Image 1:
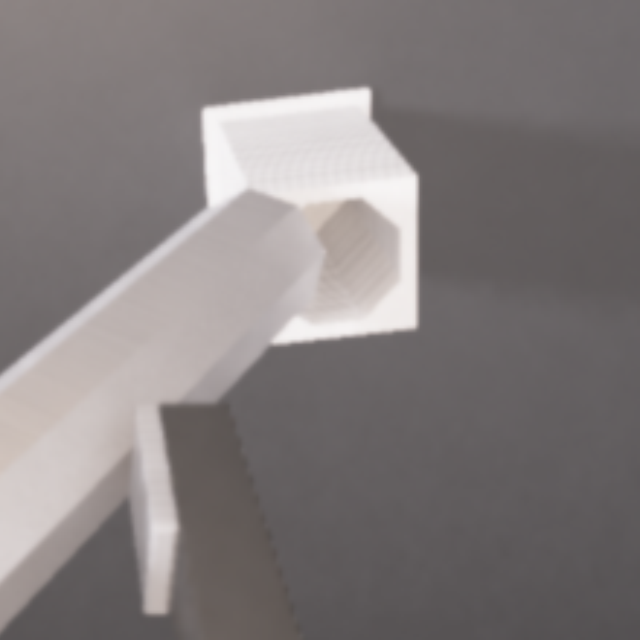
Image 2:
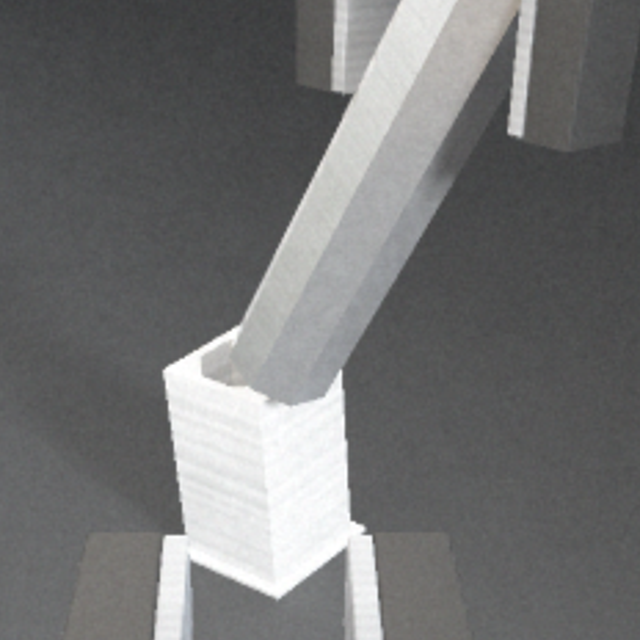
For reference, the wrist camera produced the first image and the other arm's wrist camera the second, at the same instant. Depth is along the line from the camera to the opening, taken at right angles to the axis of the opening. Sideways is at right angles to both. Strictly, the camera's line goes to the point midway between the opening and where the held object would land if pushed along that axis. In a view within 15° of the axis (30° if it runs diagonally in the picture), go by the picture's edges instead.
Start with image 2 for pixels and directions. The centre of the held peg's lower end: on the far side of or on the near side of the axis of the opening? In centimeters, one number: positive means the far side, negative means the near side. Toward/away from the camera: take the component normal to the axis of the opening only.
-1.09

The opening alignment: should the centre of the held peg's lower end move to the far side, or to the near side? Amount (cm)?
1.09 cm to the far side
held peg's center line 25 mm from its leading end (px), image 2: (336, 260)
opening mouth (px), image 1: (335, 262)
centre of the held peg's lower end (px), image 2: (281, 362)
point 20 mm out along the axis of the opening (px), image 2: (242, 254)
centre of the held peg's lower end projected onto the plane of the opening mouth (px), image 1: (253, 241)
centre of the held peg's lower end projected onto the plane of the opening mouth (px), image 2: (283, 388)
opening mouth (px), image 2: (252, 360)
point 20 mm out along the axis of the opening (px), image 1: (367, 319)

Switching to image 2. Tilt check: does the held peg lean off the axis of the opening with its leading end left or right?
left

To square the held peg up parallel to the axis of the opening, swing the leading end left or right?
right

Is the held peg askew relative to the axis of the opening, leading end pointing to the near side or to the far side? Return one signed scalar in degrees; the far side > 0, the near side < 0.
+22.4
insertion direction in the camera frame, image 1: [0.00, -0.47, 0.88]
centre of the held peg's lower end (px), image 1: (259, 253)
